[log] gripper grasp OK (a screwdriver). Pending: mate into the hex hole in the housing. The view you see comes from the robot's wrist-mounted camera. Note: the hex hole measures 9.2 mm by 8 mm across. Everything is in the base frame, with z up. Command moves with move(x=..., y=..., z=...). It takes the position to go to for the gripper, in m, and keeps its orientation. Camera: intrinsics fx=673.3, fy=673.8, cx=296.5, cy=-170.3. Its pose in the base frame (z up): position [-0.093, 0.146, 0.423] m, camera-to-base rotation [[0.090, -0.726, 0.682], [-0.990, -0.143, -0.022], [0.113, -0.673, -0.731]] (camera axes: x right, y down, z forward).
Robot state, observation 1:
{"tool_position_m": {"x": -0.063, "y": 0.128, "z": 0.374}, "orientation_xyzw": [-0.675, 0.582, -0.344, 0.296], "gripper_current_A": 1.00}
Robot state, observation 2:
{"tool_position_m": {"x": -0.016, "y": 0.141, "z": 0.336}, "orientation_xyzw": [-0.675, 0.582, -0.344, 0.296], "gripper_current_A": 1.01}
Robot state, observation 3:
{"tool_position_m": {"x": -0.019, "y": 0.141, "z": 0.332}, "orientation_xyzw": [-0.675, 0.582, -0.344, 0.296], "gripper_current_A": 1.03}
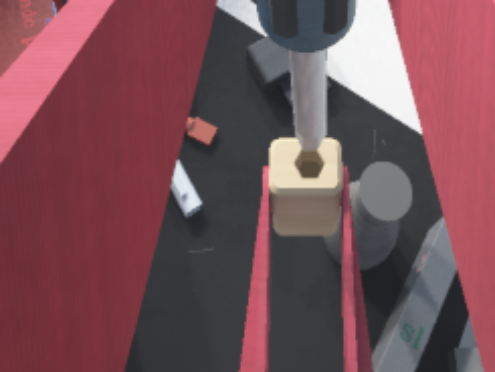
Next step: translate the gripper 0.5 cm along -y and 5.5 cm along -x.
move(x=-0.074, y=0.136, z=0.332)
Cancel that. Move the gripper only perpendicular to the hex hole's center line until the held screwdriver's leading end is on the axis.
move(x=-0.021, y=0.141, z=0.332)
